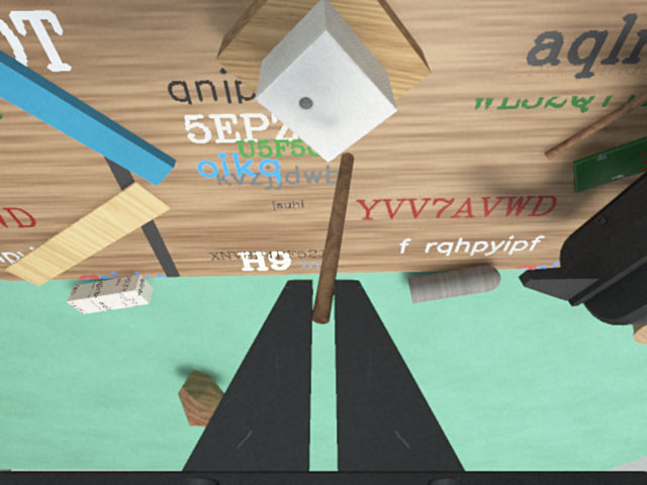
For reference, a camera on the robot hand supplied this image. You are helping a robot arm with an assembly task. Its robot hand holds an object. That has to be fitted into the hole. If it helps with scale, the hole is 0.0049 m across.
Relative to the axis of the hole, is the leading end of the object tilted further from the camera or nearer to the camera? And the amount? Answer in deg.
1.4° nearer
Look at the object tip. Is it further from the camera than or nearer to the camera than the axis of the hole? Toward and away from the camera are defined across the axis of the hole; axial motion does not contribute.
Further
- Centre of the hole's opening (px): (305, 104)
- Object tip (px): (347, 157)
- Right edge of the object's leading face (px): (354, 158)
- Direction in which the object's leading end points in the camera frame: [0.14, -0.77, 0.62]
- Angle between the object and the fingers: 9.5°
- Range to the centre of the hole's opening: 14.9 cm
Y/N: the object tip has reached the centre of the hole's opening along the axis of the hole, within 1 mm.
No
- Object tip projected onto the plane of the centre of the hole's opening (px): (345, 132)
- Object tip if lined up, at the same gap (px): (305, 129)
